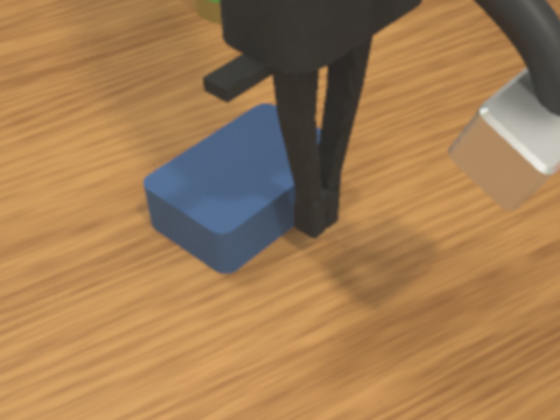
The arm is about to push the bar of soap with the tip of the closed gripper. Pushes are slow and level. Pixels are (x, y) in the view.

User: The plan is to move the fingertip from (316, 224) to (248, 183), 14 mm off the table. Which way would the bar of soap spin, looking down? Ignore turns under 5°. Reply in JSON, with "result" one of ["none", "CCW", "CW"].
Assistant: {"result": "none"}
